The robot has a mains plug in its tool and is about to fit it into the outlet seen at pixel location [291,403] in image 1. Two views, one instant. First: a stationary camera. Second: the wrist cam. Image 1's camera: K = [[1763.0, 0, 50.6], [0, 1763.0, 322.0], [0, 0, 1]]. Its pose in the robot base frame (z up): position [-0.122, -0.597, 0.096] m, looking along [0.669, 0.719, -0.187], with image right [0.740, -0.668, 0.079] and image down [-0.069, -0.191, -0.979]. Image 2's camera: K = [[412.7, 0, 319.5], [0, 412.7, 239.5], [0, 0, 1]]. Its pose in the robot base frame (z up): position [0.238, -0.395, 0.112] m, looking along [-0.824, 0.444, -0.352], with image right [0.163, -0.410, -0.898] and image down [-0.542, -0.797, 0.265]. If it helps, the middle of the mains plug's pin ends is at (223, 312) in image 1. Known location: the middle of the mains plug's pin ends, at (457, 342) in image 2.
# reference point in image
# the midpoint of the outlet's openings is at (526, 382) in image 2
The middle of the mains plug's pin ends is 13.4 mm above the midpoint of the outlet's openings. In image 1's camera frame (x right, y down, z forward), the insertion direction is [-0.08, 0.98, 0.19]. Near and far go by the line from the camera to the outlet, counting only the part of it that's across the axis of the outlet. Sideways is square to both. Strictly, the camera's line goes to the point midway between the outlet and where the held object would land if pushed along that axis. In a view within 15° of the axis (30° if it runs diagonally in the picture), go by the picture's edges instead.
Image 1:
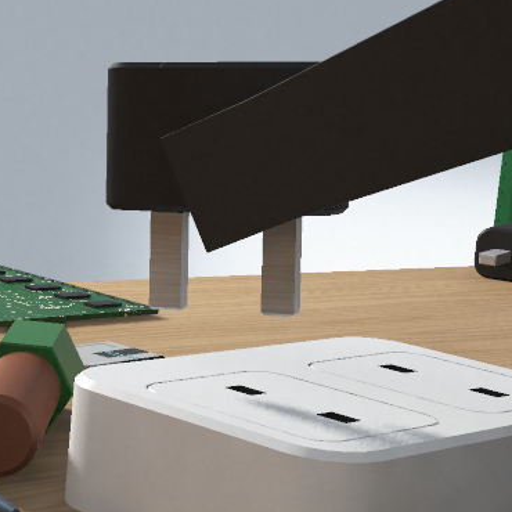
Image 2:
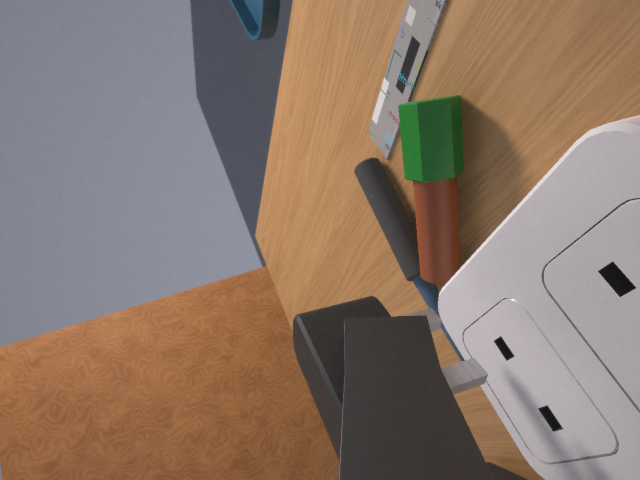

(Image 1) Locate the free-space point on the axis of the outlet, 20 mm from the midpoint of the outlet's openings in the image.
(302, 295)
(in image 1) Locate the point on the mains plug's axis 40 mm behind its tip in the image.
(228, 97)
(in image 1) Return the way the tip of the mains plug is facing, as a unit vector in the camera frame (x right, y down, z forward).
[-0.01, 0.99, 0.11]
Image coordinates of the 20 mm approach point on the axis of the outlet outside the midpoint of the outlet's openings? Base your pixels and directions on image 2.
(474, 409)
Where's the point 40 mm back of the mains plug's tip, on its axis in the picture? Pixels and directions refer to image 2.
(337, 379)
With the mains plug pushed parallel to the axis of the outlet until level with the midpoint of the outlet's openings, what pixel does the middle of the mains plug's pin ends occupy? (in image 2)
(489, 327)
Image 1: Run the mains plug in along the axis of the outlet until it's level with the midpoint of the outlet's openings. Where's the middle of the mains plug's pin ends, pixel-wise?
(216, 381)
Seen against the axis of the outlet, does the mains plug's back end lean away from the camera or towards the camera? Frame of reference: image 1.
away
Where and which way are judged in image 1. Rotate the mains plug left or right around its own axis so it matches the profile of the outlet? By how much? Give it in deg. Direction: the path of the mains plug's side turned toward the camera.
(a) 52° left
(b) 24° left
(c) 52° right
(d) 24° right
b
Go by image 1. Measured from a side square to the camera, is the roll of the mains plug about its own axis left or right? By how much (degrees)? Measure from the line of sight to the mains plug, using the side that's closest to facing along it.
left, 18°
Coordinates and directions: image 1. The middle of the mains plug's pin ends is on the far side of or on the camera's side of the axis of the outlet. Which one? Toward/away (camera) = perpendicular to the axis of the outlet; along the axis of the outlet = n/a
far side
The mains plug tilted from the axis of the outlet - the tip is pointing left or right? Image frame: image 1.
right
